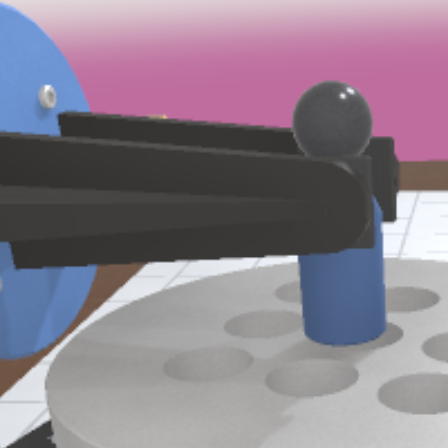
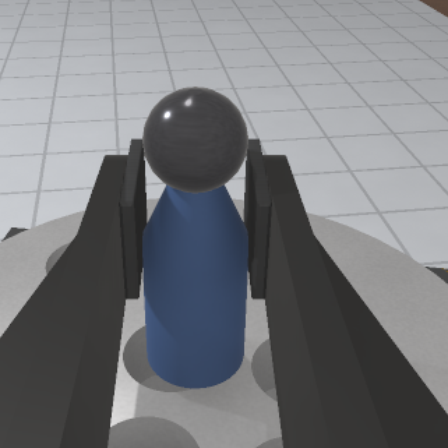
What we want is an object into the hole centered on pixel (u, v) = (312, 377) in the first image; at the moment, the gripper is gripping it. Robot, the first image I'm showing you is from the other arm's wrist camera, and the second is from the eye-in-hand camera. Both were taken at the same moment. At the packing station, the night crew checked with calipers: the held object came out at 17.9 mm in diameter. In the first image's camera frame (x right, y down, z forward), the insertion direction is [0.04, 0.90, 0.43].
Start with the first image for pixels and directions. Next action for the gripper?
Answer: Shift the object 7.6 mm to the left and 18.3 mm toward the viewer. Then push it straight in.
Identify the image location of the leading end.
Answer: (345, 331)
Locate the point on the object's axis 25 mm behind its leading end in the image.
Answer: (338, 217)
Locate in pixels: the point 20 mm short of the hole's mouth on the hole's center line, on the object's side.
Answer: (304, 281)
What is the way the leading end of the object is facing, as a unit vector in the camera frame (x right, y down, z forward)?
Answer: [0.04, 0.90, 0.43]
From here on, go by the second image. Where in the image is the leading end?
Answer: (195, 352)
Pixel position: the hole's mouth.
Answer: (302, 368)
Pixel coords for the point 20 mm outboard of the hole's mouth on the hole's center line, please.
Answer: (312, 282)
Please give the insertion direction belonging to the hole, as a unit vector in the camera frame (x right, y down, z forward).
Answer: [0.00, 0.87, 0.48]
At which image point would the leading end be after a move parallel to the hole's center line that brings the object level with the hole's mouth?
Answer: (195, 361)
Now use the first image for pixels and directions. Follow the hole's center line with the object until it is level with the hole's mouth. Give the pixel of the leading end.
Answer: (346, 341)
